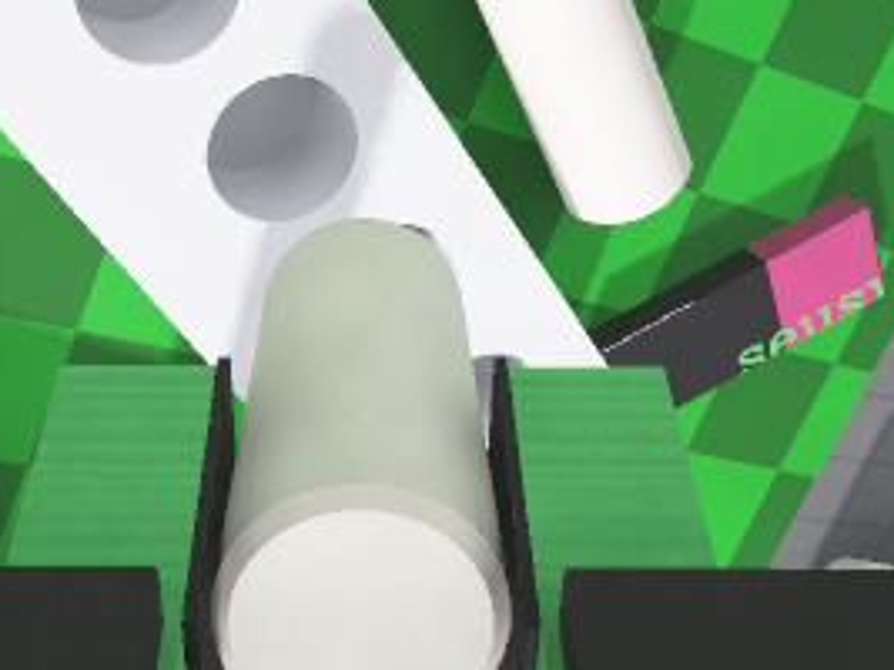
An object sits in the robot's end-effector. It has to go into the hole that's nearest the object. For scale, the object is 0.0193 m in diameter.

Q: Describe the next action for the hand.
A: Swing the object's tail end 20° to the right and 6° toward the bottom of the picture, pivoting on its tip. Move the object 6.0 mm to the right and 1.7 mm toward the bottom of the picture. Then guide it straight in.

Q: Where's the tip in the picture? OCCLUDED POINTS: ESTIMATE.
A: (363, 307)

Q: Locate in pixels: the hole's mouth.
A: (283, 149)

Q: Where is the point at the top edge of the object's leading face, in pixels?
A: (363, 225)

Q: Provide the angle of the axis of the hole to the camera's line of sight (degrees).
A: 28

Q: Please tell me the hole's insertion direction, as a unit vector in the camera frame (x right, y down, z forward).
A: [-0.35, -0.40, 0.85]

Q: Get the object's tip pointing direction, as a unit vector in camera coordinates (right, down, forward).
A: [0.00, -0.33, 0.94]

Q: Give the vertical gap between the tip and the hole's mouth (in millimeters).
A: 45.1

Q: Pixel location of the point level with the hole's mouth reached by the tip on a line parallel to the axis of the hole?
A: (236, 143)

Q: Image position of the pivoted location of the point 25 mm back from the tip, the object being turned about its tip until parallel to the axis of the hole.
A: (467, 443)
